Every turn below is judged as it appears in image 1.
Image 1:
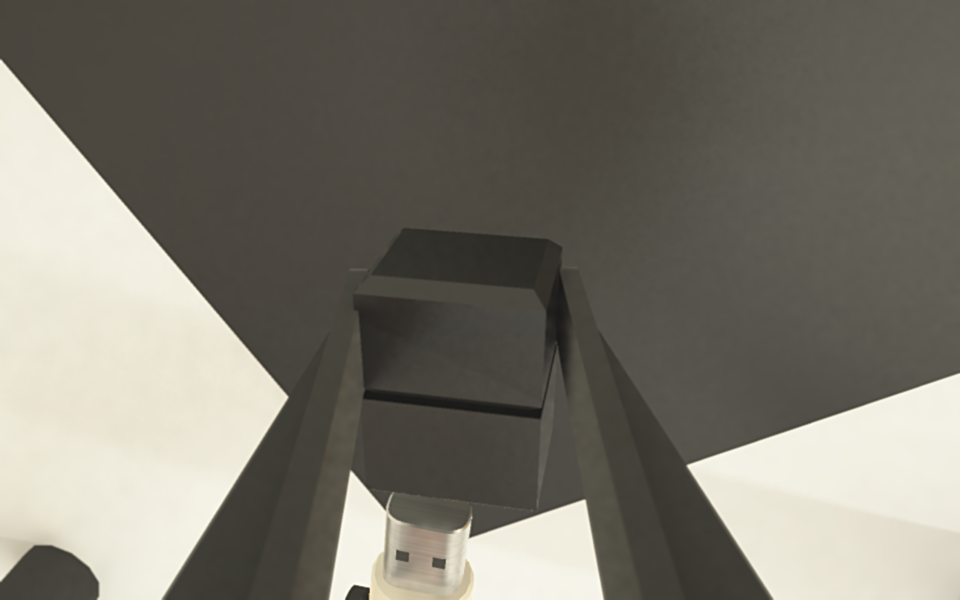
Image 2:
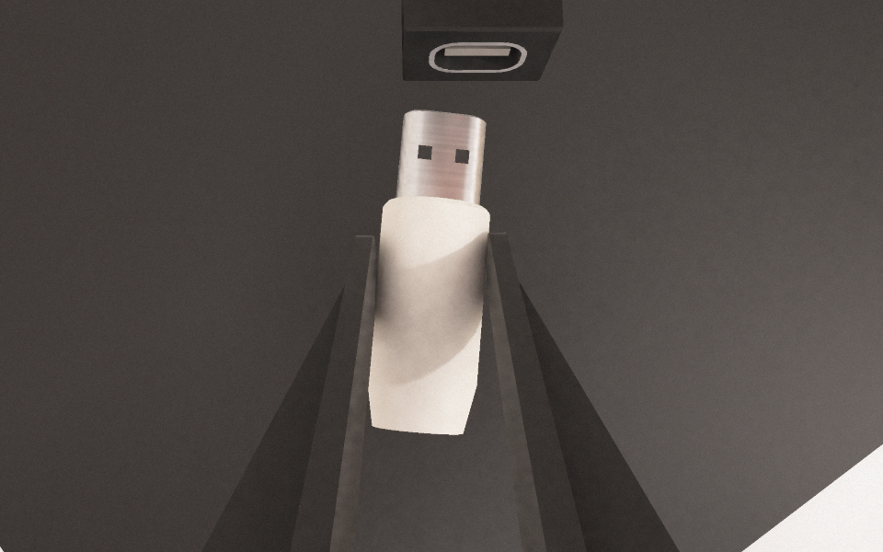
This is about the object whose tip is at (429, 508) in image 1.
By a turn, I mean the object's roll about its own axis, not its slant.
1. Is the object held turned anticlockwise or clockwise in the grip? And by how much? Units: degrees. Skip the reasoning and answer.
5° anticlockwise
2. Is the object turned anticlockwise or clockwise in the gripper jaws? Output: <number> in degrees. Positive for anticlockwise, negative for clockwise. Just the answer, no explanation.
+5
